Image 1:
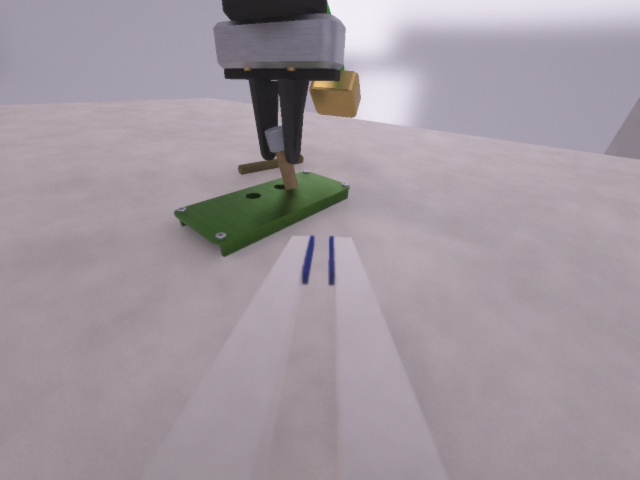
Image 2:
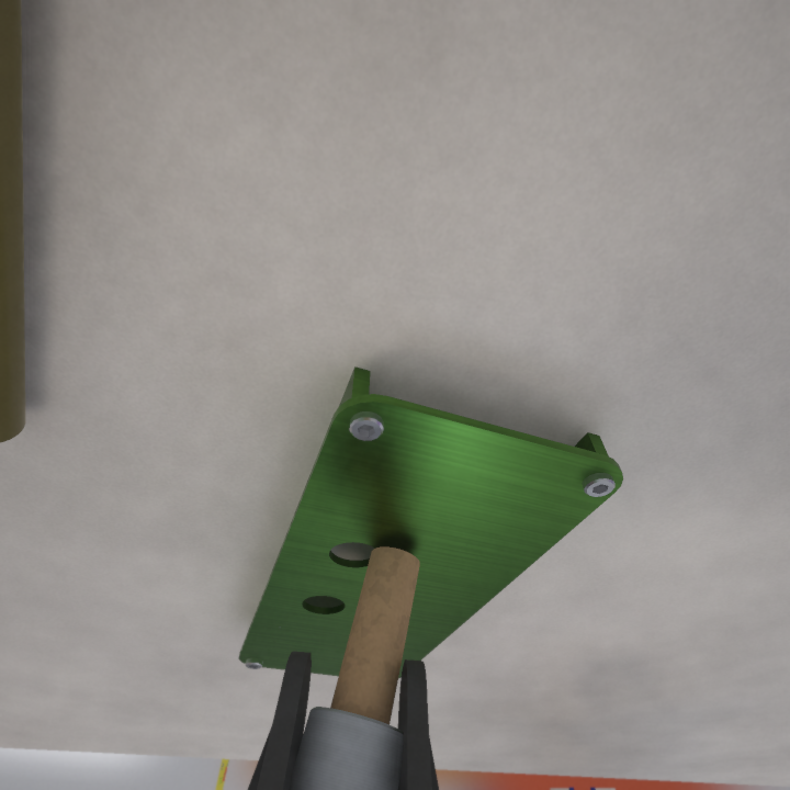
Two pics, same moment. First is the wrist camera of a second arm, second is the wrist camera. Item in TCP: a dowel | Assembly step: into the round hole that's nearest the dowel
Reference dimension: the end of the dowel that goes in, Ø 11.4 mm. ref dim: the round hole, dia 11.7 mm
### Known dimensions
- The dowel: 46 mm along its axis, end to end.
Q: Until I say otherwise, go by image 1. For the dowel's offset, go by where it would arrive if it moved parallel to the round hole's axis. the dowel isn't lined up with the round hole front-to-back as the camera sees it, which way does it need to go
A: back, away from the camera

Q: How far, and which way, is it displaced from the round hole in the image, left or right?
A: 9.2 mm right

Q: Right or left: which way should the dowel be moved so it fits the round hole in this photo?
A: left

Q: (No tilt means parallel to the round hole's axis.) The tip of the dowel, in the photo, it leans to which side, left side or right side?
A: right
